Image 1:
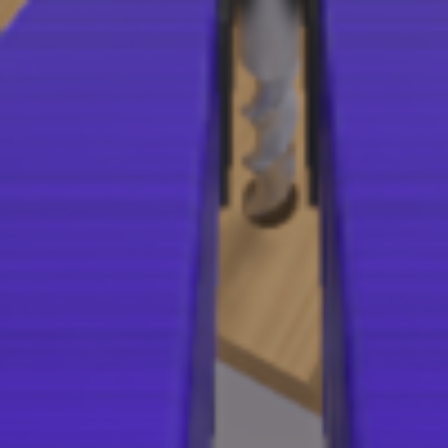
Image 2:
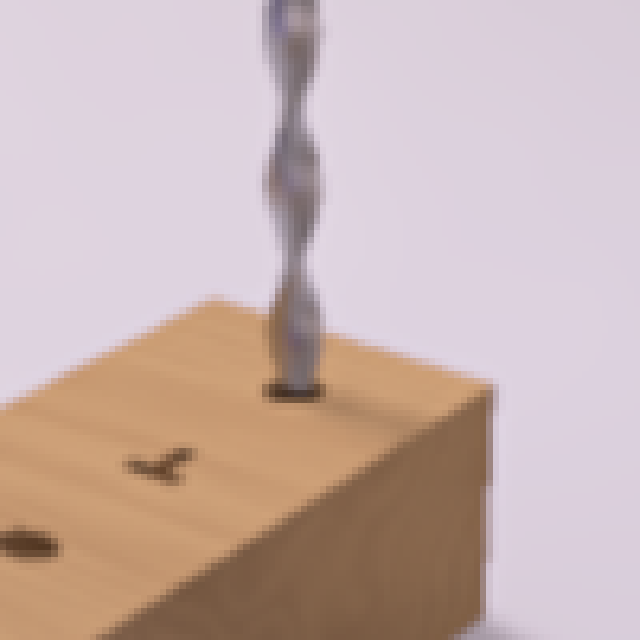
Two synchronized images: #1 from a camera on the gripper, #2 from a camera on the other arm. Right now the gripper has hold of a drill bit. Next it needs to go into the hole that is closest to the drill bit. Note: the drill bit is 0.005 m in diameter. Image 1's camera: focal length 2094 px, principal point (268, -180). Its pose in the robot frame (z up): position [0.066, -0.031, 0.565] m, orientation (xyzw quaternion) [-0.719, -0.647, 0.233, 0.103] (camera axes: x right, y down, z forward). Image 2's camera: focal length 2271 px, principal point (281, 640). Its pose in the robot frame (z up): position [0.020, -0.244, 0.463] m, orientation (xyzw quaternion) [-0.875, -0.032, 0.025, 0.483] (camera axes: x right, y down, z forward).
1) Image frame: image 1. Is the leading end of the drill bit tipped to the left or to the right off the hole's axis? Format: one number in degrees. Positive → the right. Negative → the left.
-12
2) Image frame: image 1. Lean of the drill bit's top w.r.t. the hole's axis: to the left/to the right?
Right
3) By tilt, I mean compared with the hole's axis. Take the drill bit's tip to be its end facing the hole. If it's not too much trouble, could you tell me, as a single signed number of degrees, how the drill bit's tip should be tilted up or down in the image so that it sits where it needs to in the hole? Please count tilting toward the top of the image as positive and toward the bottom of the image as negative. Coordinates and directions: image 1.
+2°
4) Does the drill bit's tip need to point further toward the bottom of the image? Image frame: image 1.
No
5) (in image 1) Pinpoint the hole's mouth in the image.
(269, 199)
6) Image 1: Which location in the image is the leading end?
(268, 199)
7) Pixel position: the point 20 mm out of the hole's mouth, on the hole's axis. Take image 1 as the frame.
(223, 131)
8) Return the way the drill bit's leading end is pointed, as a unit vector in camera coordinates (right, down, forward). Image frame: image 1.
[0.00, 0.48, 0.87]
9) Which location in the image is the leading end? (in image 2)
(295, 383)
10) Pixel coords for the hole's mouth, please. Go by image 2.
(294, 390)
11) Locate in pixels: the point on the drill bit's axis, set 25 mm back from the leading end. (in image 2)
(292, 89)
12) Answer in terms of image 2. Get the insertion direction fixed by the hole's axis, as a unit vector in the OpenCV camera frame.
[0.01, 0.85, 0.53]
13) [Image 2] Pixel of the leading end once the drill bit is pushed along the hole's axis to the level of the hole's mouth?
(295, 390)
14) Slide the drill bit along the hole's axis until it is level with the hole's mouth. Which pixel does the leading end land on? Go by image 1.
(270, 200)
